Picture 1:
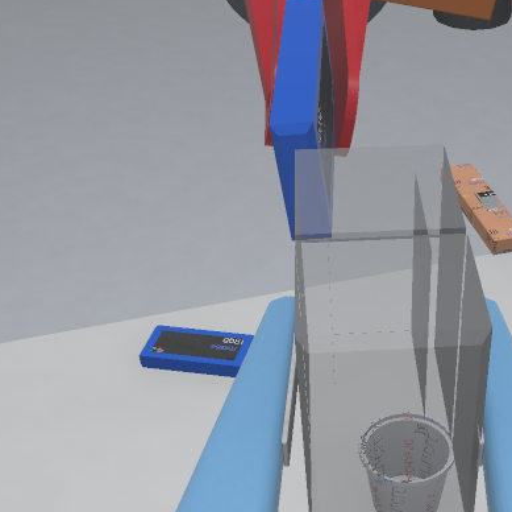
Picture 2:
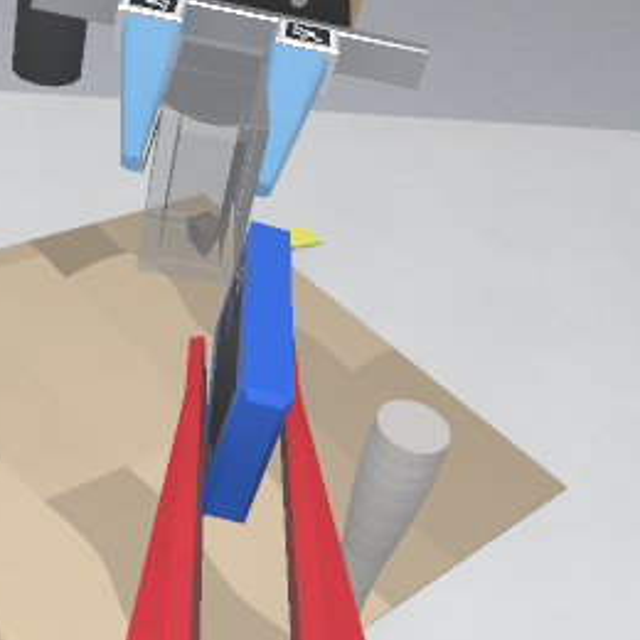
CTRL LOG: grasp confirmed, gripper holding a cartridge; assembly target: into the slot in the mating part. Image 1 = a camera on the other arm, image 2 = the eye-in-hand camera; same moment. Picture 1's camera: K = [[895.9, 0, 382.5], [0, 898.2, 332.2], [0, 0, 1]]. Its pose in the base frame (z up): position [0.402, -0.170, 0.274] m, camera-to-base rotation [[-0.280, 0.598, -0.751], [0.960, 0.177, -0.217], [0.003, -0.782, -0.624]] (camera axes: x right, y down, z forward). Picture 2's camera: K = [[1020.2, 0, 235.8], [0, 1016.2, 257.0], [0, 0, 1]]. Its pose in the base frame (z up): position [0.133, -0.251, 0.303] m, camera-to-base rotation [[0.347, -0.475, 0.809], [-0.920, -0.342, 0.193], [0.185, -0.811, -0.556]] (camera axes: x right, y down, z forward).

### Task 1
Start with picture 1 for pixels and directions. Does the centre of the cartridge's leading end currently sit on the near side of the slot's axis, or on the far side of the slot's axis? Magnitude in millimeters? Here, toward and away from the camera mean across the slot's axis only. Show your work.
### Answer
Picture 1: leading end at (301, 188), slot at (370, 256)
Picture 2: leading end at (252, 278), slot at (200, 203)
Let g be the gap along the axis, d the offset away from picture 1's camera, and s the offset to the right in picture 1
s ≈ -10.1 mm
In picture 1 it looks 12.4 mm out along the axis: 0.57 g - 0.82 d - 0.05 s = 12.4
In picture 2 it looks 12.8 mm out along the axis: 0.5 g + 0.86 d - 0.12 s = 12.8
Solving: g = 21.9 mm, d = 0.7 mm
Answer: 0.7 mm to the far side
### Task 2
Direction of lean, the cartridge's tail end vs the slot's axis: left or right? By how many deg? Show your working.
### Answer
Leading end at (301, 188)
50 mm back along its center line: (312, 49)
If it were straight, that would be at (300, 65)
The difference has a component of 13.2 px right
At about 4.82 px/mm, that's 13.2 / 4.82 = 2.7 mm
Its tail end leans asin(2.7 / 50) = 3° that way, so its leading end points left
Answer: 3° right
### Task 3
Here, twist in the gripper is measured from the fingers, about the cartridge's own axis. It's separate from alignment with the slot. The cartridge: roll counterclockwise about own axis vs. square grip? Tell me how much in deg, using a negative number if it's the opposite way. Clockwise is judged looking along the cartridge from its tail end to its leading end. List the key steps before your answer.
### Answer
Across its leading end, its midline runs from (288, 190) to (315, 187)
Square in the fingers, that would run from (288, 186) to (315, 191)
So it's rolled about 17° clockwise
Answer: -17
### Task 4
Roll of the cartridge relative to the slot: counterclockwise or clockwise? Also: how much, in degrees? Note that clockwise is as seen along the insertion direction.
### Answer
5° clockwise
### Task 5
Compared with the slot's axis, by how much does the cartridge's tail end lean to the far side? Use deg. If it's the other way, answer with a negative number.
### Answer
-4
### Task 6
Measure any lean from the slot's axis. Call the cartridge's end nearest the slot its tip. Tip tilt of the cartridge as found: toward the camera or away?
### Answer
As found, the tip is tilted 4° away from the camera.
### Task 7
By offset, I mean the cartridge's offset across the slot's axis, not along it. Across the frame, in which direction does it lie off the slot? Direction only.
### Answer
left
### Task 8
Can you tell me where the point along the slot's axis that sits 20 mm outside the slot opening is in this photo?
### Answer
(363, 186)
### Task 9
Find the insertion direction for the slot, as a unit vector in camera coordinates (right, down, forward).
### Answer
[0.07, 0.64, -0.77]
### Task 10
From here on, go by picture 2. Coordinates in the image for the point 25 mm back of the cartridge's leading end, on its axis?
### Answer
(248, 357)
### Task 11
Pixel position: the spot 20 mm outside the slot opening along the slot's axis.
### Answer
(197, 259)
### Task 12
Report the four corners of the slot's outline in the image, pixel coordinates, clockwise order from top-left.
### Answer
(180, 132), (245, 144), (218, 268), (157, 258)
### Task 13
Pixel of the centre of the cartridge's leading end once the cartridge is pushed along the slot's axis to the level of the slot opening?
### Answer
(250, 215)
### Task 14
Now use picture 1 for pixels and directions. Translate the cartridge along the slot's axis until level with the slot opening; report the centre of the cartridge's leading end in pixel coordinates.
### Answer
(302, 264)
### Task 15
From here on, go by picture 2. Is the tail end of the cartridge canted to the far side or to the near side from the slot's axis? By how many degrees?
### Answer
4° to the near side
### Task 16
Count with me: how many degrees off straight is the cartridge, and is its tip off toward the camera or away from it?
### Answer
4 degrees, away from the camera.
